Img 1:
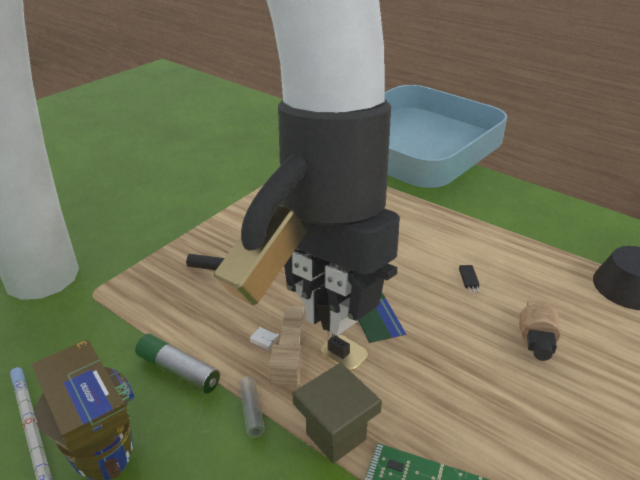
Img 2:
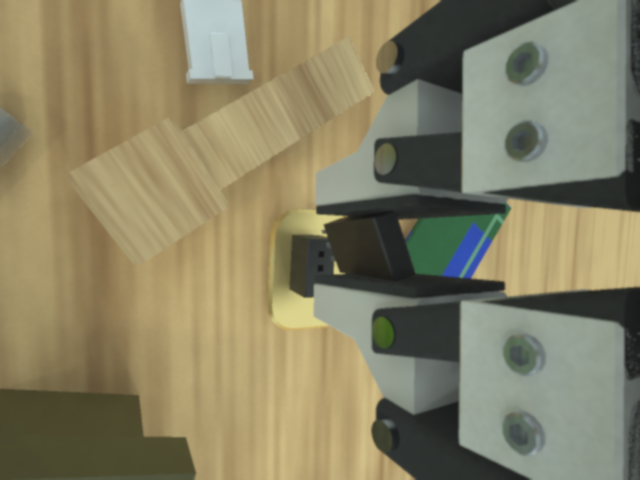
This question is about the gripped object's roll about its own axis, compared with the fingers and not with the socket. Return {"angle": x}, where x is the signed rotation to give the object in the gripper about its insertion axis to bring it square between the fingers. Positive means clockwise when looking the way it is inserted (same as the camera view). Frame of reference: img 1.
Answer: {"angle": 21}
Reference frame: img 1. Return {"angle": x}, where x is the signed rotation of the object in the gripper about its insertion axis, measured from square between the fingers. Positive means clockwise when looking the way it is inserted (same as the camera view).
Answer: {"angle": -21}
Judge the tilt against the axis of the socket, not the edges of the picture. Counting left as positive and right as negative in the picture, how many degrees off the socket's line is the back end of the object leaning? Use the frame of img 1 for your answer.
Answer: 10°
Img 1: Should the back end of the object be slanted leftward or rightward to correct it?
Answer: It should be slanted rightward.
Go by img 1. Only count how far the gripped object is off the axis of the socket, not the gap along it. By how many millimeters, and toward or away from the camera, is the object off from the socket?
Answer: 4.4 mm away from the camera.
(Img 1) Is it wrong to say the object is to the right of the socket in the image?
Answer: Yes
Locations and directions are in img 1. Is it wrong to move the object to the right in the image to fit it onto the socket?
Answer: No
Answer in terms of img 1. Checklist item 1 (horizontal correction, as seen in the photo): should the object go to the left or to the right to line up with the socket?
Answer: Right
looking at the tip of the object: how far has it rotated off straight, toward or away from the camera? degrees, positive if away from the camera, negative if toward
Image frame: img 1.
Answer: +2°
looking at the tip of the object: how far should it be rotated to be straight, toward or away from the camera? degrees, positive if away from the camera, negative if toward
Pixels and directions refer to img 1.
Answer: -2°
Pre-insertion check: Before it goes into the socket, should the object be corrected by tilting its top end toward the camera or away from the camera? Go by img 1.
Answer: Its top end should be tilted 2° away from the camera.
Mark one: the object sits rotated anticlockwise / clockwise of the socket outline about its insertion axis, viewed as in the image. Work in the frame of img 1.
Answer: anticlockwise
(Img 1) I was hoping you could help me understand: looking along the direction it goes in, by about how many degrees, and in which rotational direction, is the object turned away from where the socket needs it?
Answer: 21° counterclockwise
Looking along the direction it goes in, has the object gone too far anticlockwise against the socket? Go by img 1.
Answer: Yes
